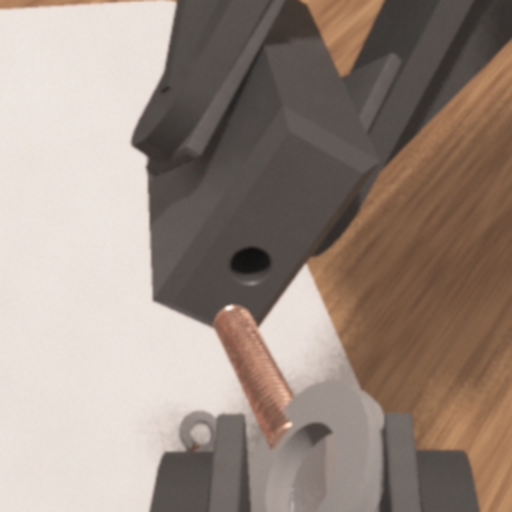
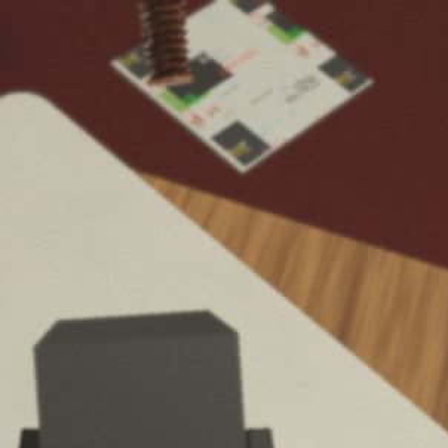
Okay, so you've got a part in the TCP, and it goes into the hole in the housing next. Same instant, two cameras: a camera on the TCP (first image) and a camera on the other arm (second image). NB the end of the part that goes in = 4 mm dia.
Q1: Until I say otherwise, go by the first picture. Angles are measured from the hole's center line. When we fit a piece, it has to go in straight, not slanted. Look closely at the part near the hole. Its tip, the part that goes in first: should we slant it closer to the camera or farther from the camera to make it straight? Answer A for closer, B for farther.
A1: A

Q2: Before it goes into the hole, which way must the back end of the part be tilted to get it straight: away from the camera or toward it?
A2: The back end must be tilted 5° away from the camera.

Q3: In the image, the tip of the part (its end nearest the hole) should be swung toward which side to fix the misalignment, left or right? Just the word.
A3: right

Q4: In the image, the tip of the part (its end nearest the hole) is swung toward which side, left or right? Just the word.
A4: left

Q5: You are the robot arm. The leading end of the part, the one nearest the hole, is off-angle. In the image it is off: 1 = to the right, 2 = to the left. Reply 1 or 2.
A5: 2

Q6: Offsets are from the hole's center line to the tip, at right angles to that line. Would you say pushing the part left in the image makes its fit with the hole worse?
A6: Yes

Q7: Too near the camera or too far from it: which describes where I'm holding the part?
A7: Too near the camera.

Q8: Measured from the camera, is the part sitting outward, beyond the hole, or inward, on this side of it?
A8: Inward
